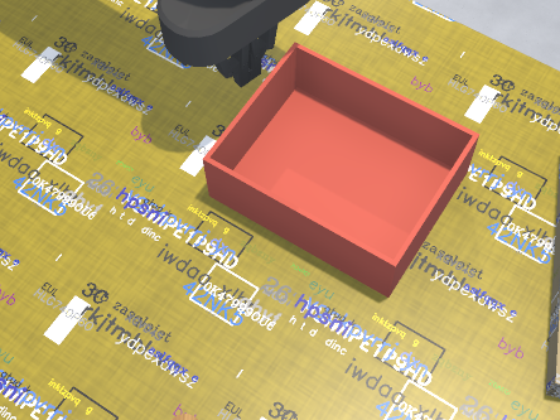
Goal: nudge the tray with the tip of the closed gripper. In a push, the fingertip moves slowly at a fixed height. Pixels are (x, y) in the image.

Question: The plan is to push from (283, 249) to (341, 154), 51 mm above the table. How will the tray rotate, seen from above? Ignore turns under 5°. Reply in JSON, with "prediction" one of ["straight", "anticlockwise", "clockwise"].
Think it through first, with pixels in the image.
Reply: In the image, it goes mostly up.
The center of mass is at (340, 171). Projected to the push's height, it's at (341, 152).
The push's line passes through the center of mass.
Pushing up, through the center of mass, slides it with almost no turn.
Answer: {"prediction": "straight"}
